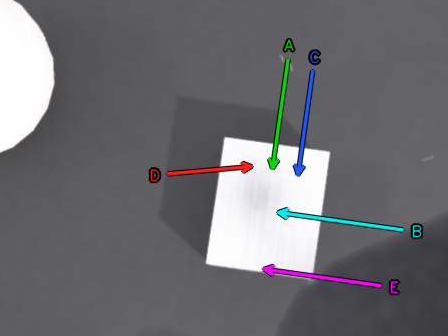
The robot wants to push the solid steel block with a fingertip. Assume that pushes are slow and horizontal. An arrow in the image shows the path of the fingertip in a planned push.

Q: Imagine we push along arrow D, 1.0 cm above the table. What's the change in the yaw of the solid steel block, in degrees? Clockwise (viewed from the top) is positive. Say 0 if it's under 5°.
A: 33
